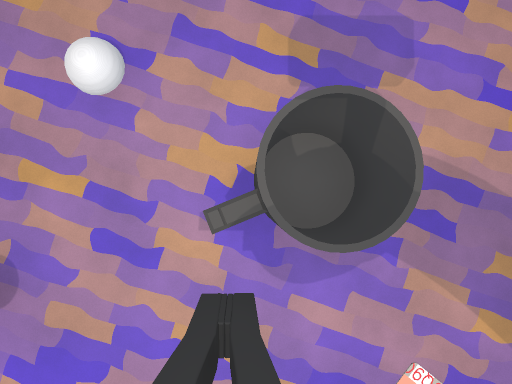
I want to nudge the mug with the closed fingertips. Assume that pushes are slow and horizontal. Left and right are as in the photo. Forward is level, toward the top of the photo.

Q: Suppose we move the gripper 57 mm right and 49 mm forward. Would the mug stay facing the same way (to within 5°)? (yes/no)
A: no

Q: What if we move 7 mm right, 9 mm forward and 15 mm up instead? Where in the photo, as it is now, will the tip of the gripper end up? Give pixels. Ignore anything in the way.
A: (241, 299)
